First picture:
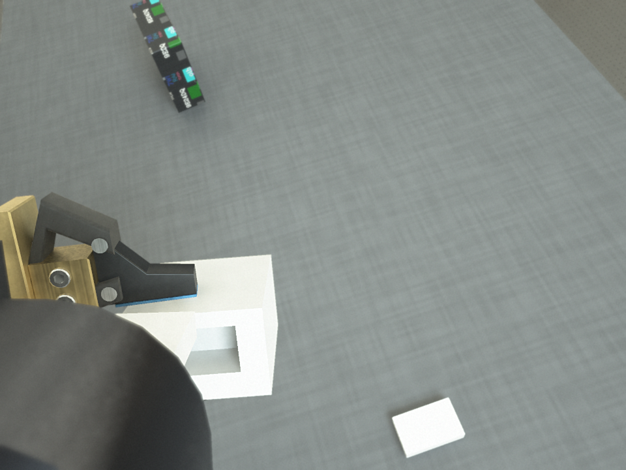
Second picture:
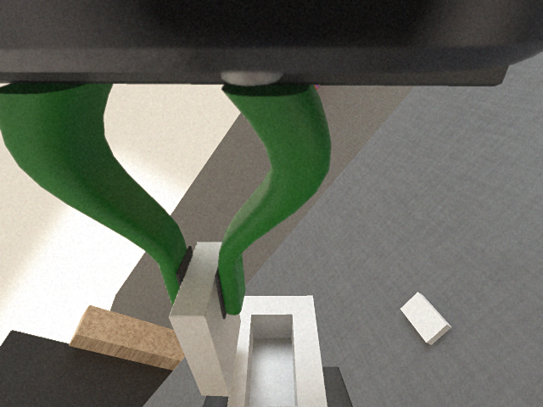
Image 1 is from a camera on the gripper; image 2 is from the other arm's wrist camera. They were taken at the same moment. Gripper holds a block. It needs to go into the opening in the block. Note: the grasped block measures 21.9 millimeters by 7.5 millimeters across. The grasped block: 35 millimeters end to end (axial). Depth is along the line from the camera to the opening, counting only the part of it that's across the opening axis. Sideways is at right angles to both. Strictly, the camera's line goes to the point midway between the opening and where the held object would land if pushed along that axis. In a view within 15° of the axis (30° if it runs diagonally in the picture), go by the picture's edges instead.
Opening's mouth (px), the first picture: (188, 353)
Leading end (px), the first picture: (155, 325)
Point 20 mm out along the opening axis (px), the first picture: (172, 390)
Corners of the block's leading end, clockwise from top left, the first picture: (113, 313), (194, 311), (197, 336), (116, 339)
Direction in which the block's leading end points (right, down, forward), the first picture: [-0.02, -0.25, 0.97]
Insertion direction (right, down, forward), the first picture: [-0.02, -0.28, 0.96]
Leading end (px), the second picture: (223, 355)
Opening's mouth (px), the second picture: (271, 354)
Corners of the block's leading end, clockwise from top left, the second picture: (218, 321), (241, 321), (229, 396), (201, 395)
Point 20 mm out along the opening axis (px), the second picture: (270, 318)
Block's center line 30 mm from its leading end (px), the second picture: (204, 288)
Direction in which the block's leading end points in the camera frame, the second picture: [0.05, 0.82, 0.57]
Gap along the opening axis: 9 mm
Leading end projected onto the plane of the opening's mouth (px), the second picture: (226, 370)
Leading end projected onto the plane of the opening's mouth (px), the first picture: (163, 310)
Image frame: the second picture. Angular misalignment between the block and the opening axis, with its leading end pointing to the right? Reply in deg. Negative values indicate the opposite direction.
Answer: 2
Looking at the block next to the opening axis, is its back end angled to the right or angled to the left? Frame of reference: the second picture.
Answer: Left
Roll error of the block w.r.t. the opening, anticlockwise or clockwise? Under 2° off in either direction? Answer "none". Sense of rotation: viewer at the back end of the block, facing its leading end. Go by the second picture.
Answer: Clockwise
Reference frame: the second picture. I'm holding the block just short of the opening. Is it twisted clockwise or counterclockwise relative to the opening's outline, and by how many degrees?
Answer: Clockwise, 3 degrees.
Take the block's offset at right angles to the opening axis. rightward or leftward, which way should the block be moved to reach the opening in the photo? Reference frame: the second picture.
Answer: rightward
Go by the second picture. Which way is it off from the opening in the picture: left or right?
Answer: Left
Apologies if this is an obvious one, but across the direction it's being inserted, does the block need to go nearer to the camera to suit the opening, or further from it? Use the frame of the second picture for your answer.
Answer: further
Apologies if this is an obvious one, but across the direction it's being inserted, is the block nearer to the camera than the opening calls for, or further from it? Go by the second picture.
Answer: nearer
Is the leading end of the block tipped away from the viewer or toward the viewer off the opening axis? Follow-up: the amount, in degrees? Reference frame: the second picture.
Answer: 0°
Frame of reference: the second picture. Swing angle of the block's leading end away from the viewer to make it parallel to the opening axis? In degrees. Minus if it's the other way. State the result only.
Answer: 0
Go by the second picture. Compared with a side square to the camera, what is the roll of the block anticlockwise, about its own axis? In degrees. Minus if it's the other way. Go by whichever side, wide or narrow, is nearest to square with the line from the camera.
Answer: -26
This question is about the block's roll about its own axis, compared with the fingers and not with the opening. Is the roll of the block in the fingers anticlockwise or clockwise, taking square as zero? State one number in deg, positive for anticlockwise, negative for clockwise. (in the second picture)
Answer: 2
